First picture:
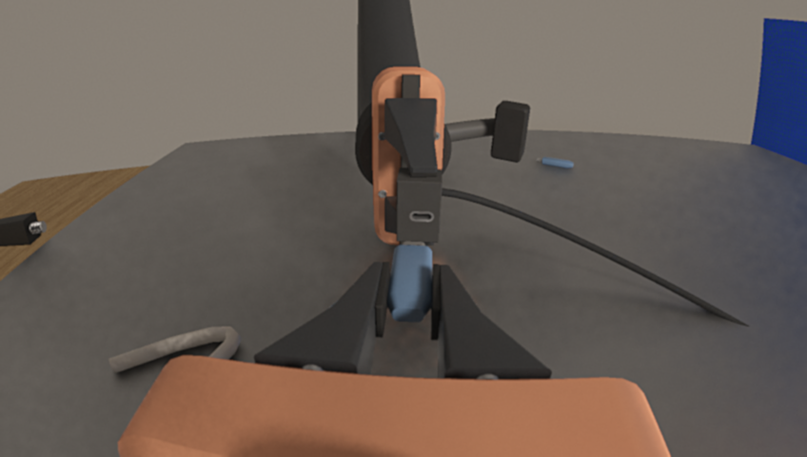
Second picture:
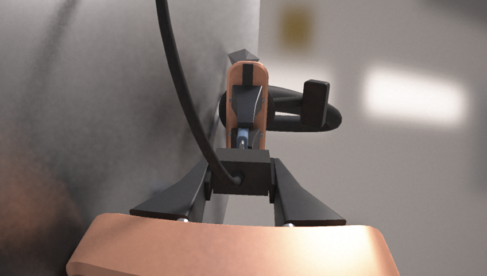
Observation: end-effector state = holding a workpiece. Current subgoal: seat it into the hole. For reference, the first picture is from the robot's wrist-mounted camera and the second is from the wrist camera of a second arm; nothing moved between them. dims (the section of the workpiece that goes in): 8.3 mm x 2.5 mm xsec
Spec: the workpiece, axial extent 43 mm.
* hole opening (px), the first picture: (421, 216)
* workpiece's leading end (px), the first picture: (413, 244)
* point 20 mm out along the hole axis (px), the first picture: (420, 238)
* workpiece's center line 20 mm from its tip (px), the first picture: (411, 273)
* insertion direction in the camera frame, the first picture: [0.06, -0.45, 0.89]
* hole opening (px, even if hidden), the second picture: (239, 161)
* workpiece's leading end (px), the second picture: (241, 149)
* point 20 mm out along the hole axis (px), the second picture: (241, 148)
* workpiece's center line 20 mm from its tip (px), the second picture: (242, 139)
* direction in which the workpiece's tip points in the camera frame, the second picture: [-0.03, 0.32, -0.95]
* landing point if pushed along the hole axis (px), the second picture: (239, 165)
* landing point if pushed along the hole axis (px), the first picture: (415, 215)
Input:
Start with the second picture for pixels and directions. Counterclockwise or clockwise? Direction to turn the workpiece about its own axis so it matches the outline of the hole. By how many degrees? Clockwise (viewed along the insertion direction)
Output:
0°
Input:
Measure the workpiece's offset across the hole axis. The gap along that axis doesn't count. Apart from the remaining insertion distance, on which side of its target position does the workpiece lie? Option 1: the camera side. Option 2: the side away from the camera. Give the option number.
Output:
2
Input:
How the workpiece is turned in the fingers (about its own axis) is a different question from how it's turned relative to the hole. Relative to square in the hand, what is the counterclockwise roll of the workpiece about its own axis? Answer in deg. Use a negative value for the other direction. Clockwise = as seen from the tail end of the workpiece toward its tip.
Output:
0
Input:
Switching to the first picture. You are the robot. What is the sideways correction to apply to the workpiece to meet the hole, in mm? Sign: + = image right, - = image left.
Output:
+2.6 mm
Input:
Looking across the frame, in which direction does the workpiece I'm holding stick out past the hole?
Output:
To the left.
